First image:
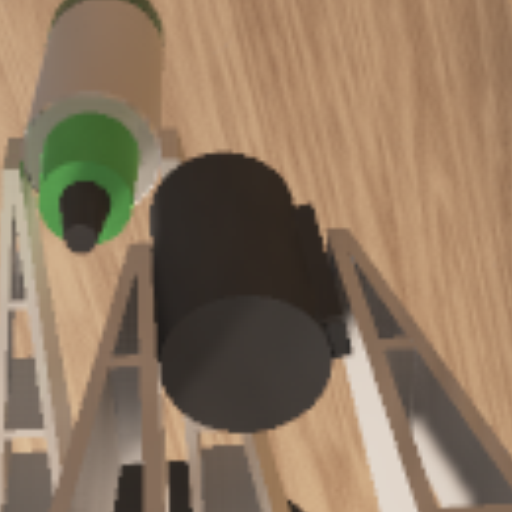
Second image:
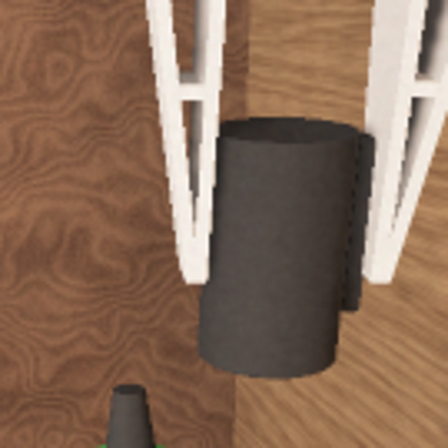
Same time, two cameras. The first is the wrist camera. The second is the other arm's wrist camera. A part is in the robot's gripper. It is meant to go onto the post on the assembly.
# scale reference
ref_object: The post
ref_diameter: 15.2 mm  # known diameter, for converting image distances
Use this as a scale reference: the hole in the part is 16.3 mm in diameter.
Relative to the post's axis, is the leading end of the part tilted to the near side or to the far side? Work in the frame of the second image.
Far side
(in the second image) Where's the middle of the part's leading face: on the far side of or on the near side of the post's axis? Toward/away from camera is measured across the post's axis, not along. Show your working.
The second image: leading end at [265, 353], post at [129, 389]
The first image: leading end at [221, 213], post at [80, 239]
Let g be the gap along the axis, d the offset away from the second image's camera, and s the offset to the right in the second image
s ≈ 18.7 mm
In the second image it looks 4.6 mm out along the axis: 0.95 g + 0.32 d - 0.02 s = 4.6
In the first image it looks -5.9 mm out along the axis: 0.49 g - 0.87 d - 0.08 s = -5.9
Solving: g = 3.0 mm, d = 6.7 mm
=> Far side
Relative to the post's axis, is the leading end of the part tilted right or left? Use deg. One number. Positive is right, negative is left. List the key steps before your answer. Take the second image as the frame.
Leading end at [265, 353]
30 mm back along its center line: [282, 137]
If it were straight, that would be at [270, 134]
The difference has a component of 11.7 px right
At about 7.88 px/mm, that's 11.7 / 7.88 = 1.5 mm
Its rear end leans asin(1.5 / 30) = 3° that way, so its leading end points left
=> -3
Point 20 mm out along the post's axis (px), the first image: [70, 320]
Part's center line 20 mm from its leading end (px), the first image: [235, 305]
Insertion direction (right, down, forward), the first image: [0.09, -0.35, 0.93]
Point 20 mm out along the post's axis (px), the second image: [126, 245]
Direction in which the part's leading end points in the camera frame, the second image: [0.02, 0.92, 0.39]
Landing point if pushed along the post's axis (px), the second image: [265, 374]
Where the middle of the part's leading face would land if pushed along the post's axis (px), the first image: [220, 202]
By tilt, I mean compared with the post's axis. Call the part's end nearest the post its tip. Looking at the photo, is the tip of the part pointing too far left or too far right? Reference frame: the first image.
It's pointing too far left.
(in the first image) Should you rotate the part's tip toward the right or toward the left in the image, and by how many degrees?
Toward the right, 3°
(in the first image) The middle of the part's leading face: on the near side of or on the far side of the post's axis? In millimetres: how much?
6.5 mm to the near side
